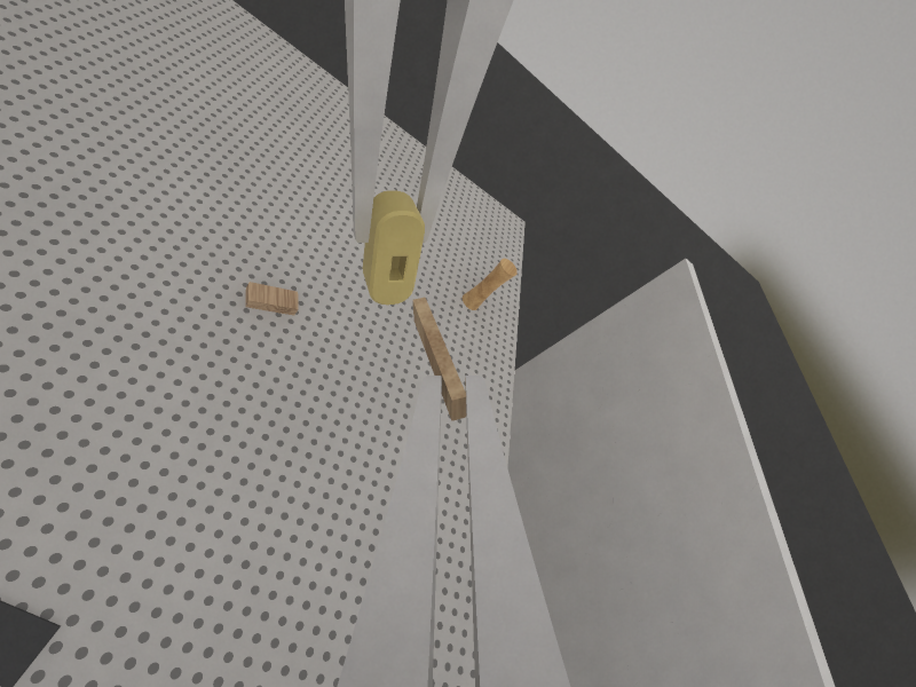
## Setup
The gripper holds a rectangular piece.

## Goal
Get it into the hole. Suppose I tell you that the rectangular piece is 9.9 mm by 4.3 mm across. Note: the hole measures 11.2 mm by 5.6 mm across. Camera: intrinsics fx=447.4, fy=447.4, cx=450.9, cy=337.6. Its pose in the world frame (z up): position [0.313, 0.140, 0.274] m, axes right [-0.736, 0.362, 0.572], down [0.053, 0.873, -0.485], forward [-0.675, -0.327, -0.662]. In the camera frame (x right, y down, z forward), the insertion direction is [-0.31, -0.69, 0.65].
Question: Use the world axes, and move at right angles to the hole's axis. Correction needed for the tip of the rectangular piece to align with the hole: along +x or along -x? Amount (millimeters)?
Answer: 1.7 mm -x
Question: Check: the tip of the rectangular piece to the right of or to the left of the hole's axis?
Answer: Right
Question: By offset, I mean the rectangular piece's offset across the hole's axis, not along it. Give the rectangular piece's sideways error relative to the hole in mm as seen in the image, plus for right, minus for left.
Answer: +1.9 mm
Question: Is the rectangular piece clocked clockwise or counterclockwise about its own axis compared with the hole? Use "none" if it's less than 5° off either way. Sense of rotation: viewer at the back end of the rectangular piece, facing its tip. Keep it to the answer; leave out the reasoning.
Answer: Counterclockwise
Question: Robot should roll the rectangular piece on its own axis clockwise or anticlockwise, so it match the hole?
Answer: clockwise
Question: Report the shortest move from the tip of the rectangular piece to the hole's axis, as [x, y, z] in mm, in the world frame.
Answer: [-1.7, 1.8, -4.6]
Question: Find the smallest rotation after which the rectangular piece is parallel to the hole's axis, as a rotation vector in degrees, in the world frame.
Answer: [0, 0, 0]
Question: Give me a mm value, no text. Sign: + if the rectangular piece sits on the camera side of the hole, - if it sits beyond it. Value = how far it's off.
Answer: 4.9
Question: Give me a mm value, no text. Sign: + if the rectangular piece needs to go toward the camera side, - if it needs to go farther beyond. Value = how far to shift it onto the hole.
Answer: -4.9
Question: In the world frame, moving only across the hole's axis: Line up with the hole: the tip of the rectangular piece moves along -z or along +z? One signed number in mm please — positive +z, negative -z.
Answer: -4.6
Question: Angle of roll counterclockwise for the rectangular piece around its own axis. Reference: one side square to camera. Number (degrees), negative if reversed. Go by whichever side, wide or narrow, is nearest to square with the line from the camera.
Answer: -13
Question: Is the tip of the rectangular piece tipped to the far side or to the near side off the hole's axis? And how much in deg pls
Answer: 0°
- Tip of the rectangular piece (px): (419, 309)
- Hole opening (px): (398, 269)
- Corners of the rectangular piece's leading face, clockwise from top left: (412, 299), (425, 297), (426, 318), (414, 321)
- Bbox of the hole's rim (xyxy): [389, 257, 407, 281]
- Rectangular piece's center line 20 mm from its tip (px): (436, 352)
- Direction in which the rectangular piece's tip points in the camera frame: [-0.31, -0.69, 0.65]
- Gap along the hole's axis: 29.8 mm
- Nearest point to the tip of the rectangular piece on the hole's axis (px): (418, 321)
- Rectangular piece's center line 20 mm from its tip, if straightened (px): (436, 352)
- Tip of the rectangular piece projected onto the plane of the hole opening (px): (399, 258)
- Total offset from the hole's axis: 5.2 mm
